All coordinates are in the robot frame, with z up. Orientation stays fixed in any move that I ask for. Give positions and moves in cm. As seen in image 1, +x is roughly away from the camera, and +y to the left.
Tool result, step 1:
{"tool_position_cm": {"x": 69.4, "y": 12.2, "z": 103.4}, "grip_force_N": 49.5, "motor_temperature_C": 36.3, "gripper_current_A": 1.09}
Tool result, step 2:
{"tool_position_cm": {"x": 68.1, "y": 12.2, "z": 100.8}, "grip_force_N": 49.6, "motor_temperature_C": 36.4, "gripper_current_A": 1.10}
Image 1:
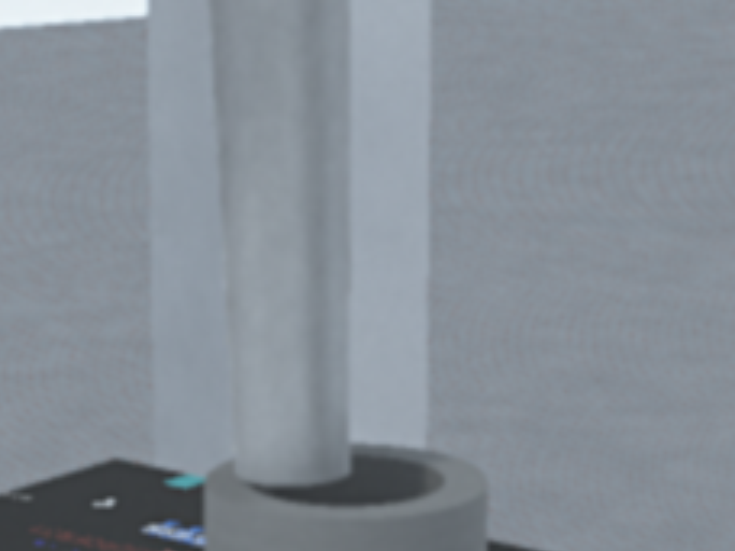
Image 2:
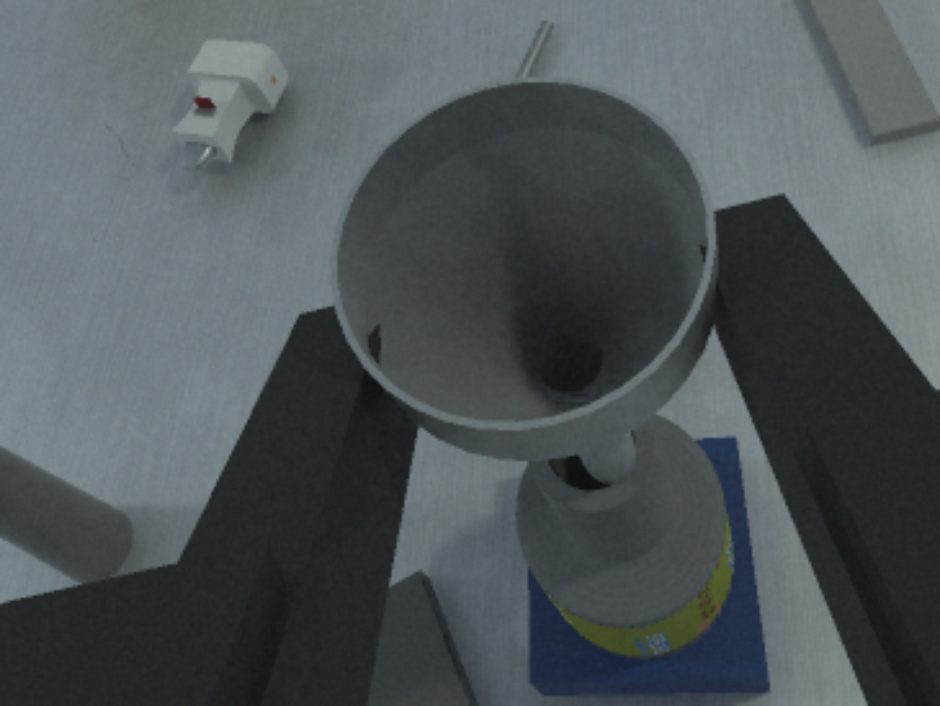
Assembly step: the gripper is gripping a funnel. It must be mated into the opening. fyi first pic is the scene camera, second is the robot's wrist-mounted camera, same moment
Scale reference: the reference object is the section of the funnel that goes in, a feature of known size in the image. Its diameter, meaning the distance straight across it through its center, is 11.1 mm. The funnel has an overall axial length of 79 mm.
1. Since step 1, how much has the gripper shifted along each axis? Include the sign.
{"x": -1.3, "y": 0.0, "z": -2.6}

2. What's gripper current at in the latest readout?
1.10 A

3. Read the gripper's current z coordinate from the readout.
100.8 cm
